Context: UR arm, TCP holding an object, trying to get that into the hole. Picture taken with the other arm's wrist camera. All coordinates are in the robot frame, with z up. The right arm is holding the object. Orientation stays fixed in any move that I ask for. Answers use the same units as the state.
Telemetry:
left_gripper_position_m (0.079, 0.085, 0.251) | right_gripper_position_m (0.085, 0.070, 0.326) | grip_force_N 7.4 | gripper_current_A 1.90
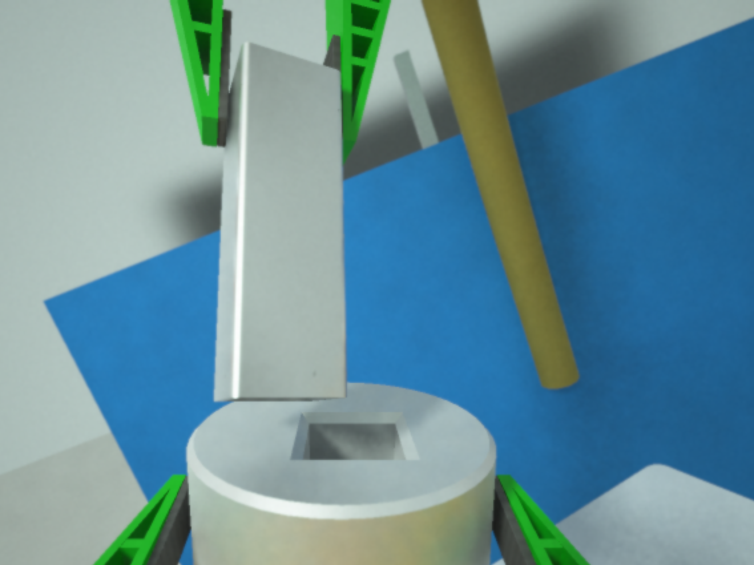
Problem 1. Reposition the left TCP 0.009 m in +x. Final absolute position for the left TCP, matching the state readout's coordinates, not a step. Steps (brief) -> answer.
Now at (0.079, 0.085, 0.251)
Move by (0.009, 0.000, 0.000)
x: 0.079 + 0.009 = 0.088
y: 0.085 + 0.000 = 0.085
z: 0.251 + 0.000 = 0.251
Answer: (0.088, 0.085, 0.251)
